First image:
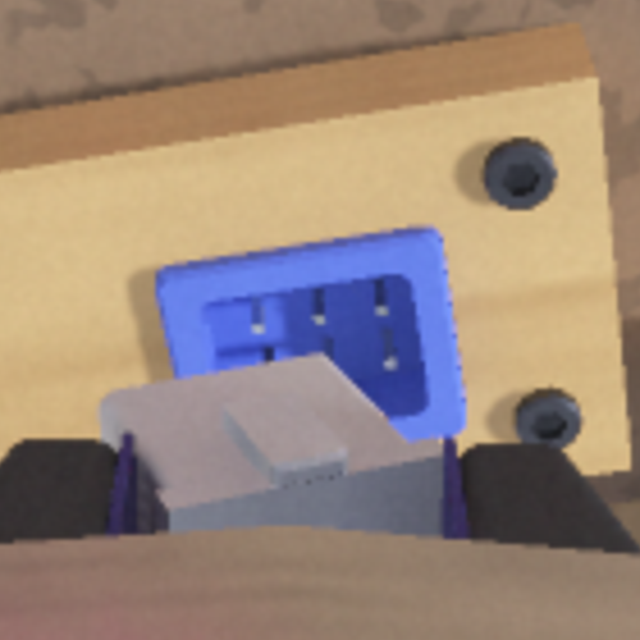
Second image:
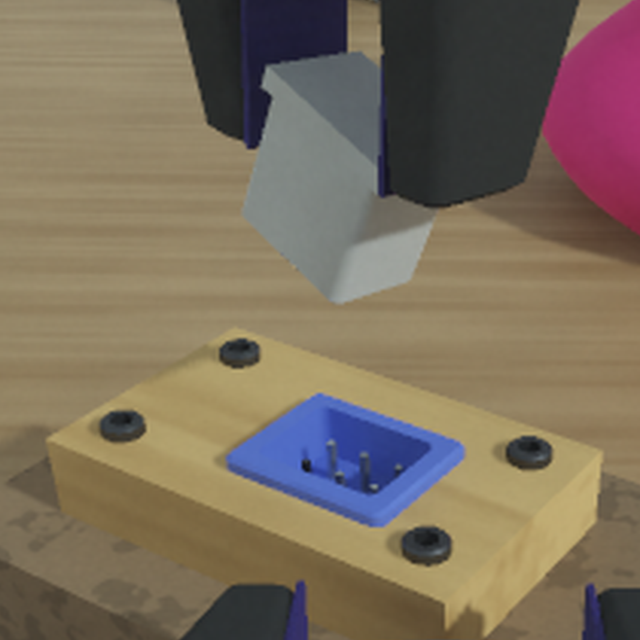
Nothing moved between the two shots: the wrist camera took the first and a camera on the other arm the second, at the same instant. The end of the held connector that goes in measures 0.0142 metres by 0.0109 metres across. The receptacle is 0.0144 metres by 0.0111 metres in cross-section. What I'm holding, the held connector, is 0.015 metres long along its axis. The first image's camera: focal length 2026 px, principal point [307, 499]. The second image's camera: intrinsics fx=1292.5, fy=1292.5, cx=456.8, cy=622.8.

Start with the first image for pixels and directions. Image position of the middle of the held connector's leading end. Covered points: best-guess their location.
[217, 453]

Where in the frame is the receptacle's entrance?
[314, 359]

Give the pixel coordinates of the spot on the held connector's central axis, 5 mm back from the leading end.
[247, 492]

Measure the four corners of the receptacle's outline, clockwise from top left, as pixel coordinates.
[192, 304], [410, 271], [432, 413], [224, 444]

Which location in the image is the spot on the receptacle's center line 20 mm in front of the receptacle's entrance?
[321, 534]

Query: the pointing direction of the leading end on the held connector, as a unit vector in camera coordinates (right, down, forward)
[-0.38, -0.45, 0.81]

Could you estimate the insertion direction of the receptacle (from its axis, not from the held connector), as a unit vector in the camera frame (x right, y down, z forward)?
[-0.02, -0.57, 0.82]

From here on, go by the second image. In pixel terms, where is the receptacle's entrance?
[346, 448]

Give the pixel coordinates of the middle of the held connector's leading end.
[326, 247]

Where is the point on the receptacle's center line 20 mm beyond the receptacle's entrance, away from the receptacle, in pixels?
[337, 258]

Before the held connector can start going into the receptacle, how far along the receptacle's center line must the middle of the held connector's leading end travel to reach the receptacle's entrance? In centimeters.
1.78 cm

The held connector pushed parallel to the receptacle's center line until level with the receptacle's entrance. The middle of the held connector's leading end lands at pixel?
[334, 411]

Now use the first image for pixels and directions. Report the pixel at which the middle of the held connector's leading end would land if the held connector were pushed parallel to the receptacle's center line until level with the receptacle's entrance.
[222, 303]

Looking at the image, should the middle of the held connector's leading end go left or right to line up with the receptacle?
Right

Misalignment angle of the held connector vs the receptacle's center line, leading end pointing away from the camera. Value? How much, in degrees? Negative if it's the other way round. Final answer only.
5.8

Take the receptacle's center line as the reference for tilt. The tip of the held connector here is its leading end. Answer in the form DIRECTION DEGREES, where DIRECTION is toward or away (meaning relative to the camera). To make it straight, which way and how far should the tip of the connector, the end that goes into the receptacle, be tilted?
toward 5.8

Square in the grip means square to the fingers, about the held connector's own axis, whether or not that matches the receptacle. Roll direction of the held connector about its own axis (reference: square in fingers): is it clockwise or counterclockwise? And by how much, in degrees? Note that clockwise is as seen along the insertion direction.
Counterclockwise, 1.2 degrees

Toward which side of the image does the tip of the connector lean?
Left

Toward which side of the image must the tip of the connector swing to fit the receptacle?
Right

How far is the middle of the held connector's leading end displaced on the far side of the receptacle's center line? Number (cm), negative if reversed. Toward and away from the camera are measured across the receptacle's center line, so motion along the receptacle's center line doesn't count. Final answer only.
-0.43

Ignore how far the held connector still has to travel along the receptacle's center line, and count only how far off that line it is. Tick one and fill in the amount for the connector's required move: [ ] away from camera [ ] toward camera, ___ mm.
Away from camera, 4.3 mm

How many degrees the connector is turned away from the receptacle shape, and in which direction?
10.2° clockwise

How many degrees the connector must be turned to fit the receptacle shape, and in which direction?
10.2° counterclockwise
